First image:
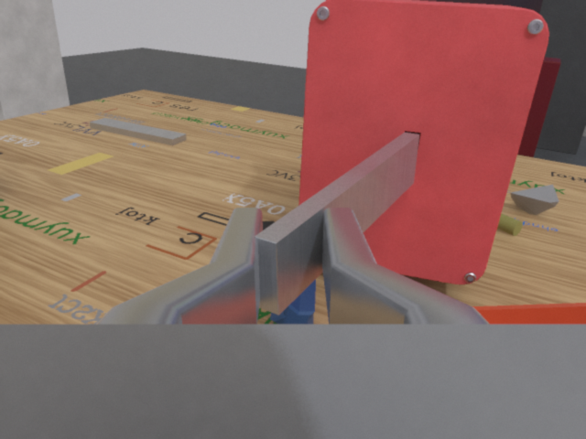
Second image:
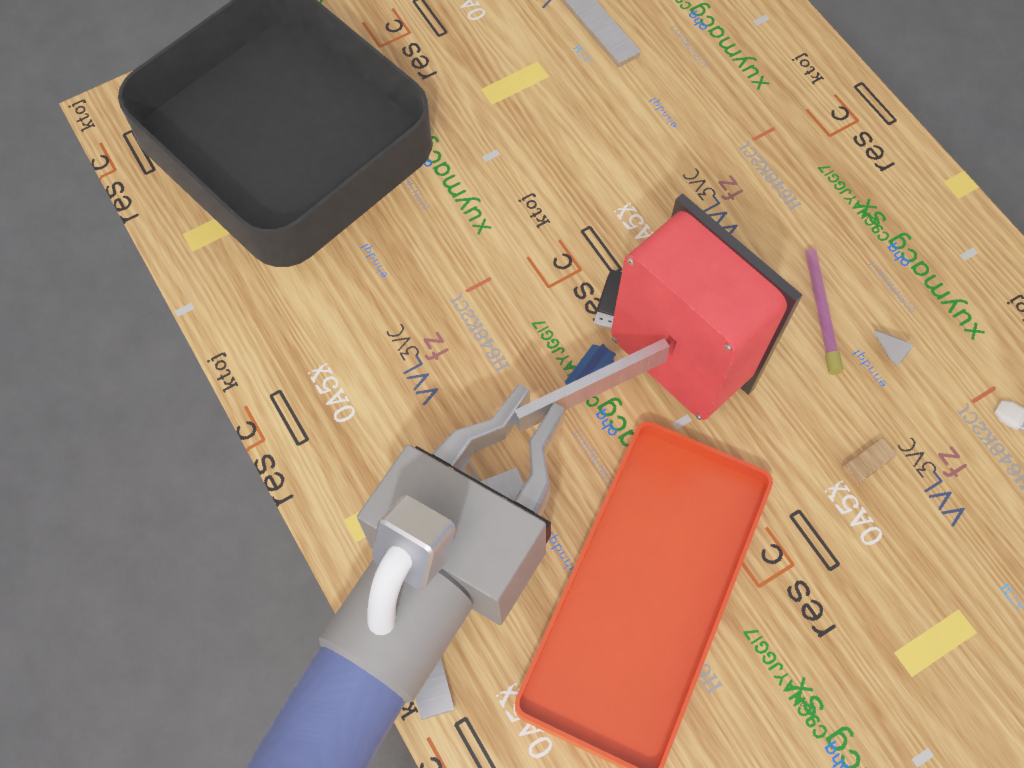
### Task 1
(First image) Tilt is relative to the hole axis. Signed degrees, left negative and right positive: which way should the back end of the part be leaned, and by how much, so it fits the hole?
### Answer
+16°

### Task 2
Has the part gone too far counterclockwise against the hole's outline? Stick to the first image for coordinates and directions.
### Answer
Yes

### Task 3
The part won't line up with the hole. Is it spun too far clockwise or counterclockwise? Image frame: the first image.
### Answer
It's spun 3° too far counterclockwise.

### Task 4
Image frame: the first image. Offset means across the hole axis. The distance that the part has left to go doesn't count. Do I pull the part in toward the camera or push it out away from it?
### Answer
Push it out away from the camera, 0.7 mm.

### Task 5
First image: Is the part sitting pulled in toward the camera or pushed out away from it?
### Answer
Pulled in toward the camera, 0.7 mm.

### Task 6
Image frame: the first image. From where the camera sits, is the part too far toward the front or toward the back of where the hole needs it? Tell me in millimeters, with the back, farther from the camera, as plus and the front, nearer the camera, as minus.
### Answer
-0.7 mm
